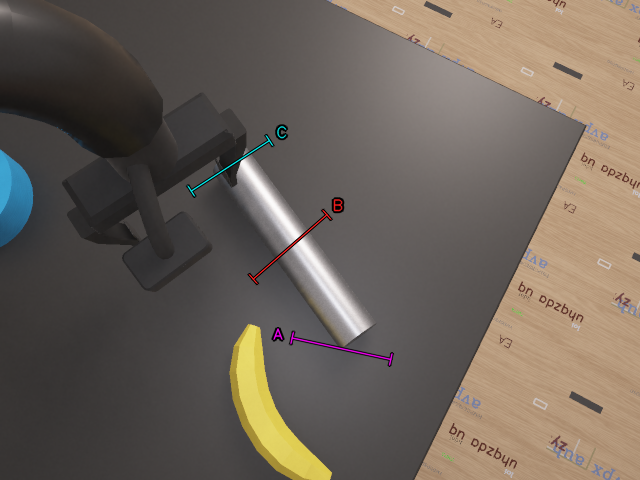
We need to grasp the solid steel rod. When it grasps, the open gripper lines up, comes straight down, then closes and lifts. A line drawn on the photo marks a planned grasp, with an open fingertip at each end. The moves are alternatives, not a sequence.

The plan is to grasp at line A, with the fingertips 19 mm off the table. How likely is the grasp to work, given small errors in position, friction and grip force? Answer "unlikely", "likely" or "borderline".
unlikely

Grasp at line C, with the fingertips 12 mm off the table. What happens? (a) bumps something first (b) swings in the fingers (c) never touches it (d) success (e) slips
b

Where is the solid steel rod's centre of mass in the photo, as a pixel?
(292, 246)
